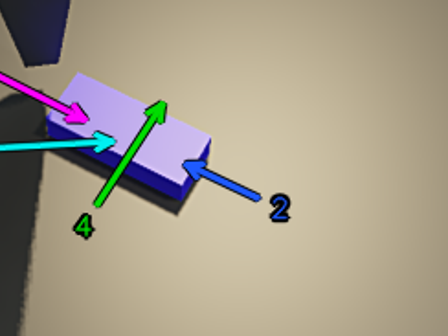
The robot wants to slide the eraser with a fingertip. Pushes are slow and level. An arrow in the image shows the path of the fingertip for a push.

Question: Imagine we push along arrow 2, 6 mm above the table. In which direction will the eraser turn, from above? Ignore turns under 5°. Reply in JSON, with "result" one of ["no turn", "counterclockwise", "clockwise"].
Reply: {"result": "no turn"}
